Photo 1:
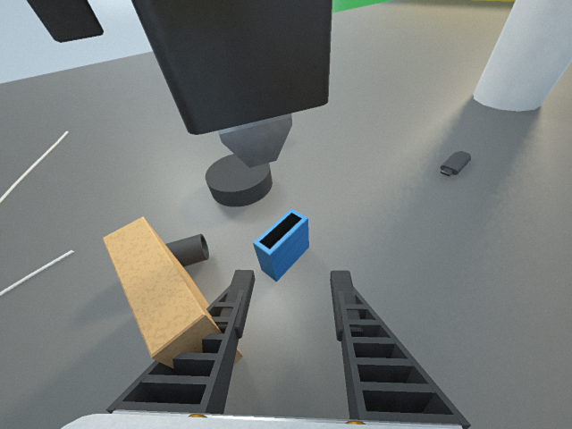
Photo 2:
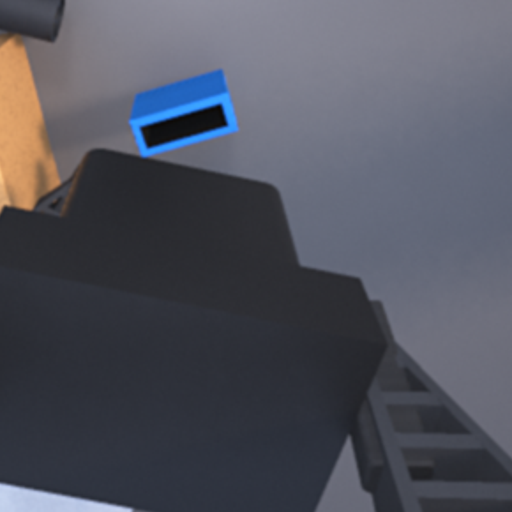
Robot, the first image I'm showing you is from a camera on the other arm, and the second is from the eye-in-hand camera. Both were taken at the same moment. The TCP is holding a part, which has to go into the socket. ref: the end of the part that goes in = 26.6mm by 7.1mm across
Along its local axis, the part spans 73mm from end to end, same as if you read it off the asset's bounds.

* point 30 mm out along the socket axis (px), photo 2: x=183, y=163
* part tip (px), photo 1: x=262, y=162
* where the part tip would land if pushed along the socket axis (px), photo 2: x=172, y=127
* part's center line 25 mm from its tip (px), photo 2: x=165, y=244
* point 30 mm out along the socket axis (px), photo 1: x=274, y=189
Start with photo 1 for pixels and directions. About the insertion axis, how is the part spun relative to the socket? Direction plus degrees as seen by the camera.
CW 30°
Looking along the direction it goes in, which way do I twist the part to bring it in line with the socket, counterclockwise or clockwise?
Twist it 30° counterclockwise.
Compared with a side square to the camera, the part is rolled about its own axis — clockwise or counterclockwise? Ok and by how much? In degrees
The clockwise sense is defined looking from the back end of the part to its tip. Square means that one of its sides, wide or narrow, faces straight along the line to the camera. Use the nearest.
8° counterclockwise
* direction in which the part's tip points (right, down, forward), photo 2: [0.05, -0.38, 0.92]
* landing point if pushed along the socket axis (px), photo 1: x=276, y=232
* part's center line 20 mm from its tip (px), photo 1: x=253, y=115
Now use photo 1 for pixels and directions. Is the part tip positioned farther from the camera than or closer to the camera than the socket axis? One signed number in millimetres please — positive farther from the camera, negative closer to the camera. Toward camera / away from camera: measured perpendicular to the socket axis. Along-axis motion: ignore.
-2
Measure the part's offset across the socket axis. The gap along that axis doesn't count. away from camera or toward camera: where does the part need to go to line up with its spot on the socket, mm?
away from camera, 2 mm
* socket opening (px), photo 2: x=183, y=126
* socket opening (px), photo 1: x=281, y=229
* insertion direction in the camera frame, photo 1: [0.07, 0.69, 0.72]
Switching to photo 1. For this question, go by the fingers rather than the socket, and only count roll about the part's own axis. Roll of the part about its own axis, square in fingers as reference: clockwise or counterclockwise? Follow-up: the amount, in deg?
13° clockwise
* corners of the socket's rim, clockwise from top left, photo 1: x=258, y=241, x=291, y=212, x=302, y=218, x=269, y=249
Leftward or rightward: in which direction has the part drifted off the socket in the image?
Leftward
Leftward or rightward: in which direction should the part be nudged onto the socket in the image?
Rightward
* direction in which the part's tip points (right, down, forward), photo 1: [0.07, 0.67, 0.74]
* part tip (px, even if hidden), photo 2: x=169, y=191
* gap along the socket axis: 47 mm
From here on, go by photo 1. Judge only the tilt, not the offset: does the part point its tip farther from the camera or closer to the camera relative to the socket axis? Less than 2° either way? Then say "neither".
neither
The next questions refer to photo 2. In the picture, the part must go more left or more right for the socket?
More right
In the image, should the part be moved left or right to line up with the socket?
Right
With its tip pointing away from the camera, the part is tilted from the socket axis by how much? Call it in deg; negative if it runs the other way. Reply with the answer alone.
-1
